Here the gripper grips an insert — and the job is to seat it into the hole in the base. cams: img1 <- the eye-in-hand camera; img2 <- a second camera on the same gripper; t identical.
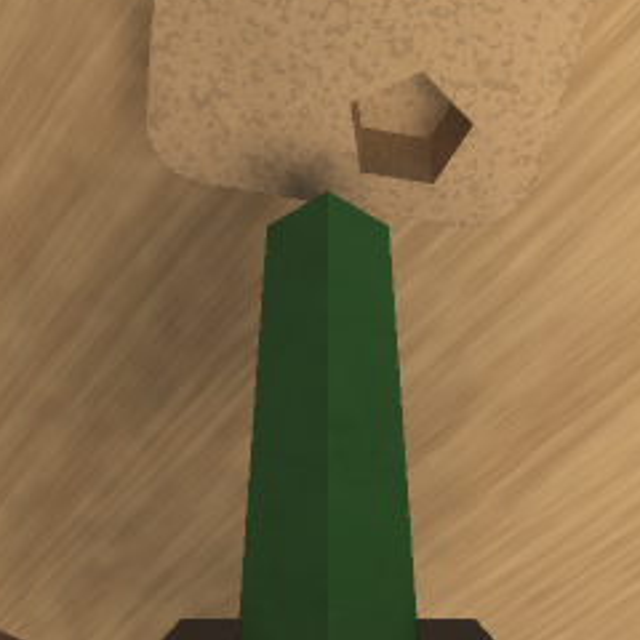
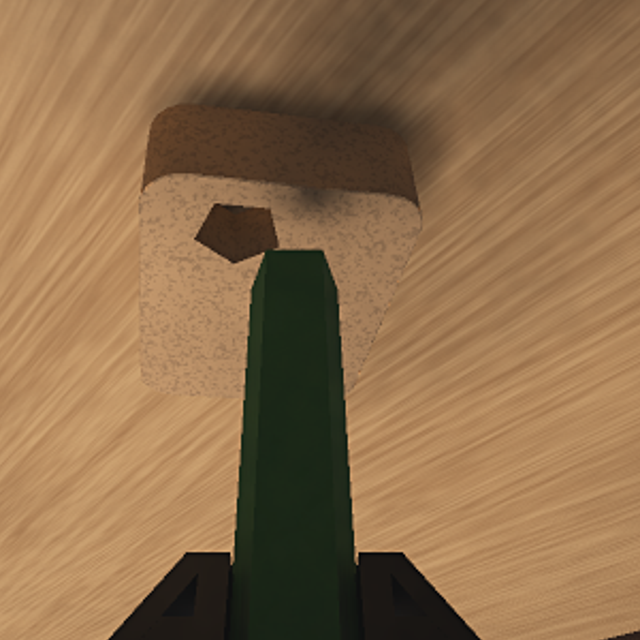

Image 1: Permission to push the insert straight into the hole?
No. Swing the insert's rear end 2° left and 8° closer to the camera, pivoting on its tip. Roll it 9° clockwise, as seen from its rear end. Move the insert 0.0105 m right and 0.0063 m closer to the camera. Then guide it straight in.
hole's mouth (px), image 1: [407, 132]
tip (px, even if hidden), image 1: [328, 236]
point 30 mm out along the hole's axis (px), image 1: [415, 251]
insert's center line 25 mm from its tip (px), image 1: [328, 385]
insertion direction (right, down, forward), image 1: [0.04, -0.59, 0.81]
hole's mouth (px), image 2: [238, 233]
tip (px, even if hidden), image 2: [294, 275]
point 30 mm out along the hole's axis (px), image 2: [236, 358]
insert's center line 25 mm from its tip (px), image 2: [294, 384]
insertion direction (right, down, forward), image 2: [-0.04, -0.79, 0.61]
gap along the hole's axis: 0.0171 m
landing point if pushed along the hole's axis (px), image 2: [290, 207]
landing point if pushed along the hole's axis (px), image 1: [332, 172]
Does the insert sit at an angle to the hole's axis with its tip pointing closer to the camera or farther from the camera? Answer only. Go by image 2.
farther
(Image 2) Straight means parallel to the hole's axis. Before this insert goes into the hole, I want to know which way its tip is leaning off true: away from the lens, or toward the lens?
Away from the lens
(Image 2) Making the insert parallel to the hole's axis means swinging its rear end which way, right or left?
right
